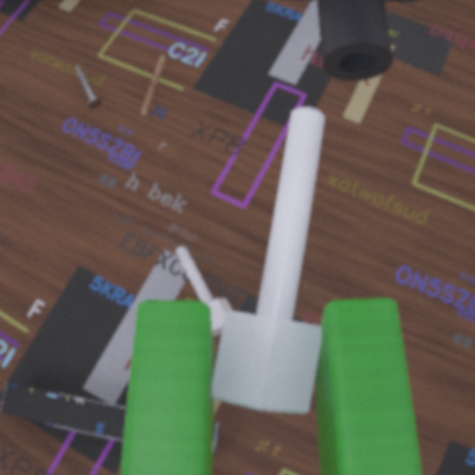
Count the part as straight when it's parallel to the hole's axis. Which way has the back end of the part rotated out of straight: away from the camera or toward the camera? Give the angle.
Away from the camera, 7°
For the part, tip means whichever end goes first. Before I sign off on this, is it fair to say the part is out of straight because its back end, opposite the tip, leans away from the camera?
Yes
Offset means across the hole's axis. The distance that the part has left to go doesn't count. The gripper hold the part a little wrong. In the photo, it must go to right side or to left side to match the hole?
Right side
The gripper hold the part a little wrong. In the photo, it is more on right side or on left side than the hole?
Left side
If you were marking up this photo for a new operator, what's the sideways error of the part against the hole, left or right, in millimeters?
Left, 10 mm
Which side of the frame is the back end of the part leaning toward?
Left
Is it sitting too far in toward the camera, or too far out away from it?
Too far out away from it
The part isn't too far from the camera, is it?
Yes, it is.
